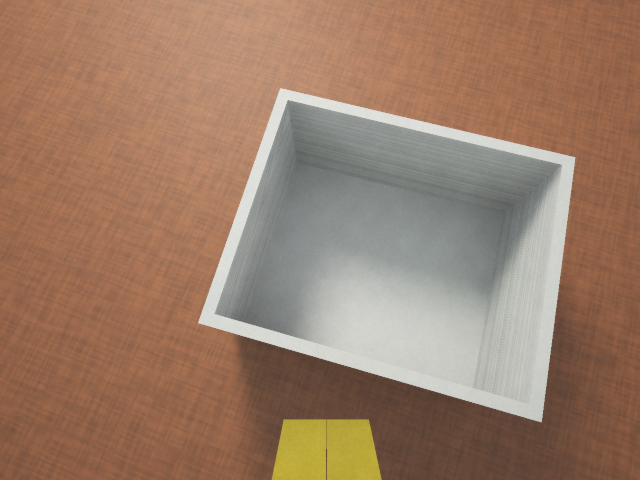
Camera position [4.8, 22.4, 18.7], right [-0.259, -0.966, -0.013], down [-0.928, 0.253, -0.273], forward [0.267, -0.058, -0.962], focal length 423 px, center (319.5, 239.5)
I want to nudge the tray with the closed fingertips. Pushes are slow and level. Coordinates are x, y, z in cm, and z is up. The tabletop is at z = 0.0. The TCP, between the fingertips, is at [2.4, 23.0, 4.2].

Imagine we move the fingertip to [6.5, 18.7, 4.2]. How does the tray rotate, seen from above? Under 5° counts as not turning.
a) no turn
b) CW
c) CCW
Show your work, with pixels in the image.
The push goes from [326, 440] to [415, 280].
In the image, it goes mostly up.
The center of mass is at [383, 259]. Projected to the push's height, it's at [390, 245].
The push's line passes right of the center of mass.
Pushing up, right of the center of mass, turns it counterclockwise.
Answer: c
